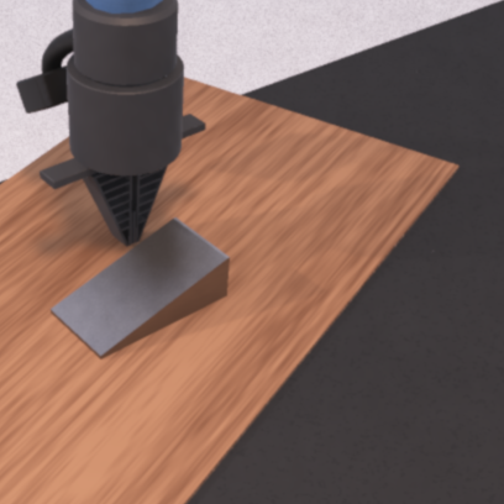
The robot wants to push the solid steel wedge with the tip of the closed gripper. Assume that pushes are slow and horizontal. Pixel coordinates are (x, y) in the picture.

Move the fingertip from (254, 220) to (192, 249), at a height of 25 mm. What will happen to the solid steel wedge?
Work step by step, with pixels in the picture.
In the picture, it goes mostly left.
The center of mass is at (157, 283). Projected to the push's height, it's at (157, 265).
The push's line passes through the center of mass.
Pushing left, through the center of mass, slides it with almost no turn.
Answer: It slides along with almost no turn.
